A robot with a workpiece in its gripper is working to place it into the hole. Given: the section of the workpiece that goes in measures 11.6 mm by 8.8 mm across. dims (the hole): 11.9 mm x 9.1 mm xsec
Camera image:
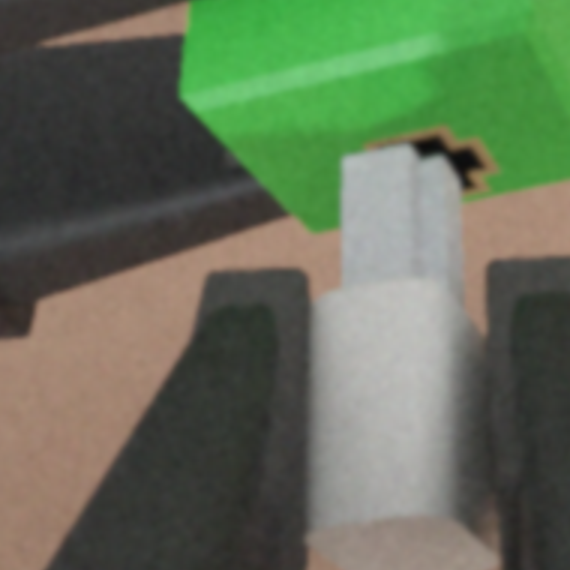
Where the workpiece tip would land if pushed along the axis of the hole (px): [396, 129]
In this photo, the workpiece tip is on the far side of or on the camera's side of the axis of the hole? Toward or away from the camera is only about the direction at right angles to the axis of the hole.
Camera's side
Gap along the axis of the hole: 0.57 cm
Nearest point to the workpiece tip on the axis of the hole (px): [430, 216]
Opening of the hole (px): [428, 168]
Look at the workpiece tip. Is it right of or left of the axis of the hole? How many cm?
0.32 cm left
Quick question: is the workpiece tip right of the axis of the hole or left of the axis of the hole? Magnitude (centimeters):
0.32 cm left
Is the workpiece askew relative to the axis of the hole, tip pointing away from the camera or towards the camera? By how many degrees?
0.0 degrees
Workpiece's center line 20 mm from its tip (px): [401, 373]
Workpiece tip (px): [397, 178]
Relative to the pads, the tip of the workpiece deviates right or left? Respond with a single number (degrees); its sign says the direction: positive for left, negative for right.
0.0
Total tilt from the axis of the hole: 0.0 degrees
